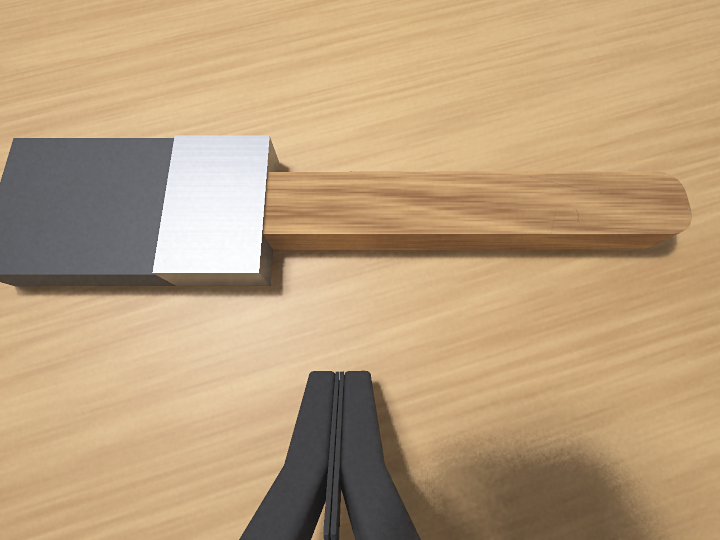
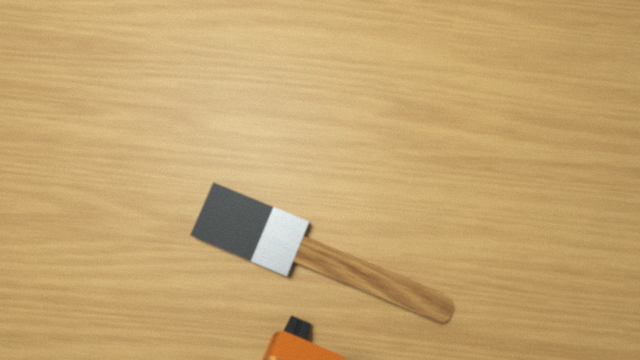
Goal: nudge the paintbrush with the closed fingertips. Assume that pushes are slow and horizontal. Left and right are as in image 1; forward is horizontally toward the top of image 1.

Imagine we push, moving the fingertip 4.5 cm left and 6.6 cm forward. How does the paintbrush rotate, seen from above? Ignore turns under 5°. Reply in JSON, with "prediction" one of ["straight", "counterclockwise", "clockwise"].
{"prediction": "clockwise"}

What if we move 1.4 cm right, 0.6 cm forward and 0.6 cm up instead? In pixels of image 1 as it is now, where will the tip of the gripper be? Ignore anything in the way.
(400, 358)

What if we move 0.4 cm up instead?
(339, 386)
